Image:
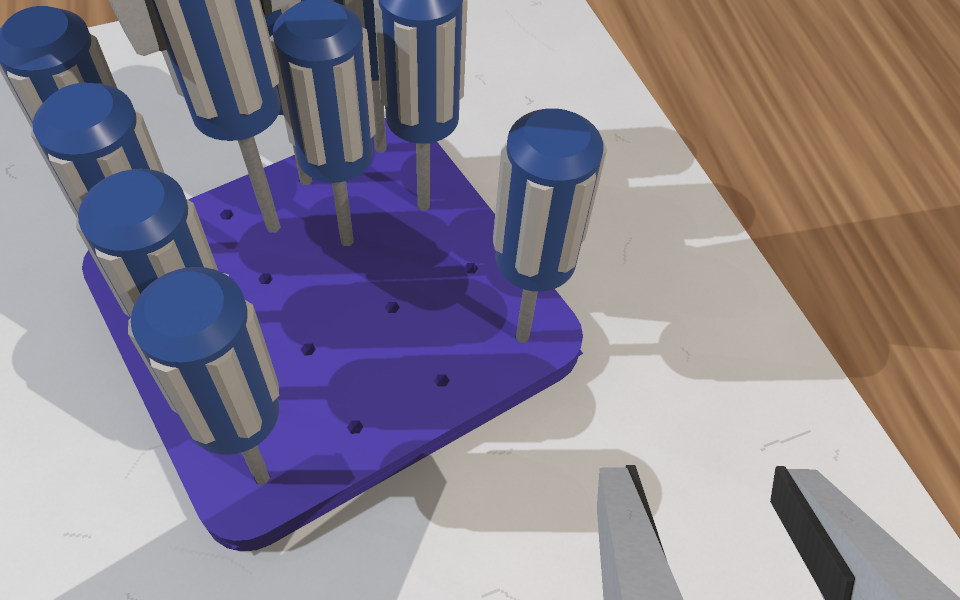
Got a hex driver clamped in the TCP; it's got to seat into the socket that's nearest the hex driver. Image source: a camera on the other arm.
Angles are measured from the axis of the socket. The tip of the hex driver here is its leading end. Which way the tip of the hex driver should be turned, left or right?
It should be turned to the left.
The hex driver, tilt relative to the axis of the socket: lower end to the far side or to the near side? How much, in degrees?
2° to the near side
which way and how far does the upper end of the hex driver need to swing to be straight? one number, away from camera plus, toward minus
-2°
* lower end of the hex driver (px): (273, 227)
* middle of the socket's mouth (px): (265, 278)
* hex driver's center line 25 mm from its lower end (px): (252, 159)
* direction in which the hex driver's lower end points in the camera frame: [0.01, 0.55, 0.83]
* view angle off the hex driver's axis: 40°
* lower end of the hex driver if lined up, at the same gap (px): (250, 228)
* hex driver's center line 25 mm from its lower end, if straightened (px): (256, 161)
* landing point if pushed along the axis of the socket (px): (286, 278)
